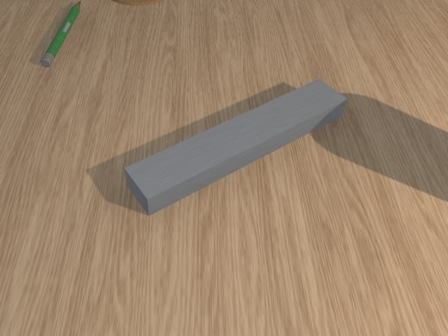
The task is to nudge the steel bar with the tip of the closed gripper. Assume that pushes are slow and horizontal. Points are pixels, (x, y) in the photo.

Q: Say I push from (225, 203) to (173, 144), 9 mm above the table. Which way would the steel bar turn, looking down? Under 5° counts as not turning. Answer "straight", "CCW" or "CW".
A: CW
